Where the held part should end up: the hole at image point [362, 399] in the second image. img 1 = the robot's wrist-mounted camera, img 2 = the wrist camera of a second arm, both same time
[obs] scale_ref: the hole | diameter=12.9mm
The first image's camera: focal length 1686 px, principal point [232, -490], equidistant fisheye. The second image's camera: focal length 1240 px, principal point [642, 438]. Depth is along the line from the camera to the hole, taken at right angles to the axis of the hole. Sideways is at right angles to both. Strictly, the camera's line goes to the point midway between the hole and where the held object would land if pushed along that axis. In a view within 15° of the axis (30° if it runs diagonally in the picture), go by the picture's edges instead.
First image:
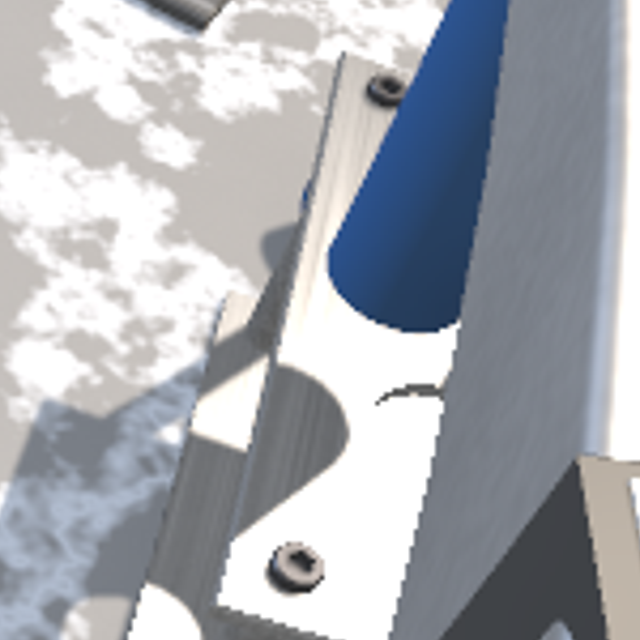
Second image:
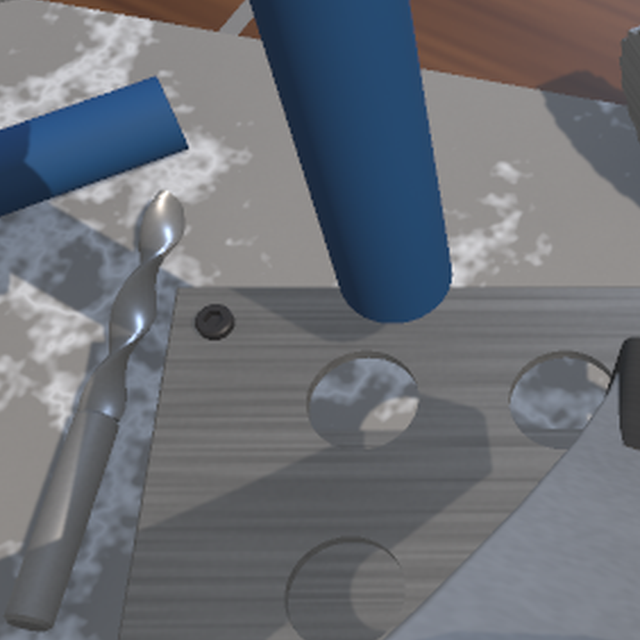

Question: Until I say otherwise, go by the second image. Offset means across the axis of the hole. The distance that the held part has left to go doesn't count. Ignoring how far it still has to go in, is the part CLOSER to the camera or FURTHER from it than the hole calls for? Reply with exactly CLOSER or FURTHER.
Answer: FURTHER

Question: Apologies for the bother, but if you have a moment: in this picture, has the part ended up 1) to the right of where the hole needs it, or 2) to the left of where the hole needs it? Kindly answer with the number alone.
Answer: 1

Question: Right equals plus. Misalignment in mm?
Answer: 7.7 mm

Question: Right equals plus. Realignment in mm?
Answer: -7.7 mm
